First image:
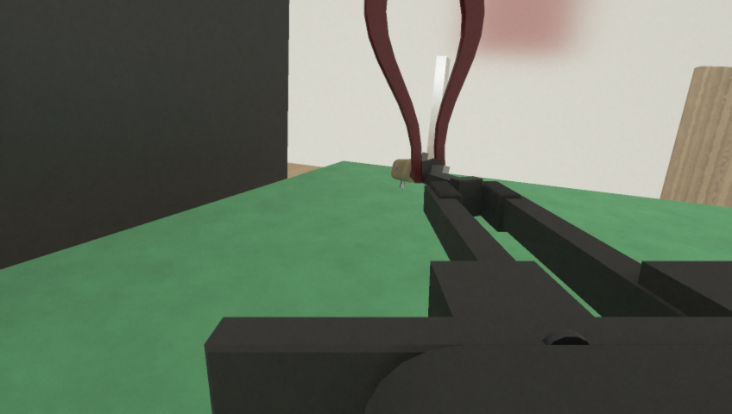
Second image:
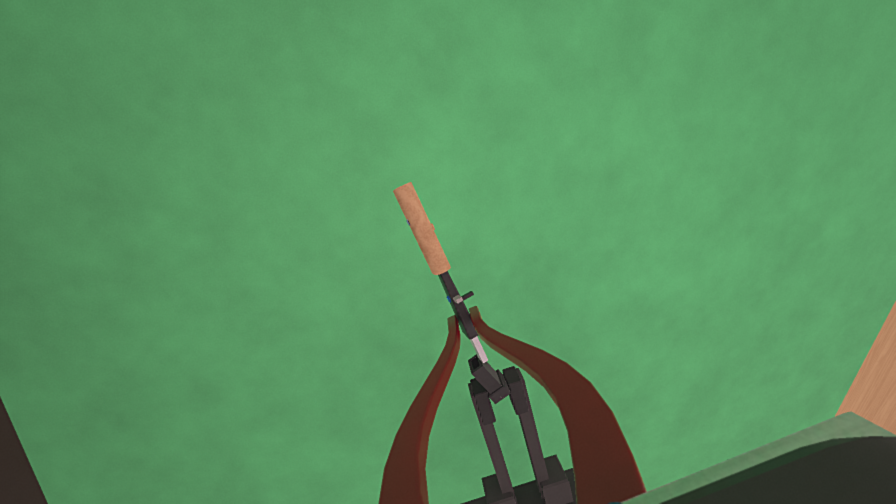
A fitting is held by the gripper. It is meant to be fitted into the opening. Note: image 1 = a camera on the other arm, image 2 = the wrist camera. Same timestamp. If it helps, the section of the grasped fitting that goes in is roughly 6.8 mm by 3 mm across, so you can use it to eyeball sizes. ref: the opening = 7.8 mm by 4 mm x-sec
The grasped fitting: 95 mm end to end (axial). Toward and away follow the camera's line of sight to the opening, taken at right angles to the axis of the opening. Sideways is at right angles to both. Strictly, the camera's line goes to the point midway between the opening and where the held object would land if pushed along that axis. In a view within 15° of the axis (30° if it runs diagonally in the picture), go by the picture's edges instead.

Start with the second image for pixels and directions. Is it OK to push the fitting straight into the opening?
No. Swing the fitting's rear end 16° left and 4° closer to the camera, pivoting on its tip. Twist it 15° clockwise, as seen from its rear end. Shift the fitting 4 mm left and 6 mm farther from the camera. Then push it straight in.

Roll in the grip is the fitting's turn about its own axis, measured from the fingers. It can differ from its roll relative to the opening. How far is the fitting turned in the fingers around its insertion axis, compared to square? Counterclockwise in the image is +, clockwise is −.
15°

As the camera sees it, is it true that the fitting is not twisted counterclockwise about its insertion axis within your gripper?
No
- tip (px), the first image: (445, 173)
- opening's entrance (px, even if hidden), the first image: (435, 186)
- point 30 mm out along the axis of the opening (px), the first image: (403, 175)
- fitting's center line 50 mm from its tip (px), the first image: (415, 171)
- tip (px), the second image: (483, 359)
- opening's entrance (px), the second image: (475, 363)
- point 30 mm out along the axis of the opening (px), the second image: (440, 326)
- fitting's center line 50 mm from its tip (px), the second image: (443, 273)
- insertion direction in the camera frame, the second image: [0.61, 0.73, 0.31]
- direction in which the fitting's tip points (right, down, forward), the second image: [0.41, 0.89, 0.19]
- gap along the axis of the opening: 2 mm
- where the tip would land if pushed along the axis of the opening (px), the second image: (486, 362)
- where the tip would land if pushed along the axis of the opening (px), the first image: (448, 174)

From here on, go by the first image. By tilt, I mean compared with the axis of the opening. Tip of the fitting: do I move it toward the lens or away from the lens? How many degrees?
Away from the lens, 16°

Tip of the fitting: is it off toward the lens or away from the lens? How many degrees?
Toward the lens, 16°
